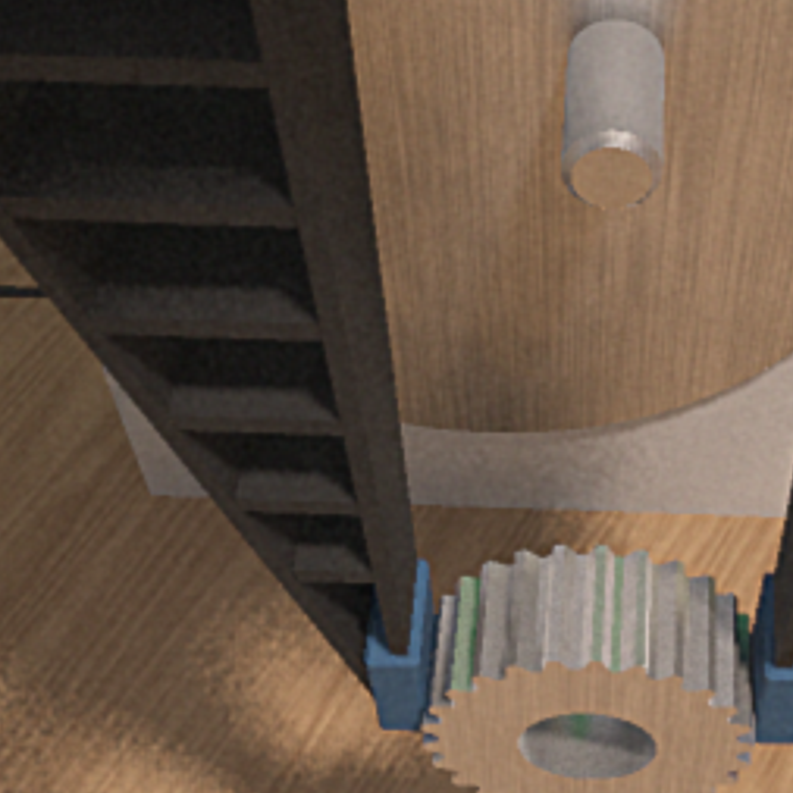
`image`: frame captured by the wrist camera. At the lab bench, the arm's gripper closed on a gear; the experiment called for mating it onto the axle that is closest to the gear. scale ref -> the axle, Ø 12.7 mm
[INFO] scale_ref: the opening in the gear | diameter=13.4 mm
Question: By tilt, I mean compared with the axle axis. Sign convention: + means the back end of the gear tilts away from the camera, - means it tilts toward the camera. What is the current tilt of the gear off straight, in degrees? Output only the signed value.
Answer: -2
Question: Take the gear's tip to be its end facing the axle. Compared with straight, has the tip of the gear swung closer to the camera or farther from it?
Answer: farther
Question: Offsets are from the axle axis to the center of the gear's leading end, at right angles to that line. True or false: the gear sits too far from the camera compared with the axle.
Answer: False
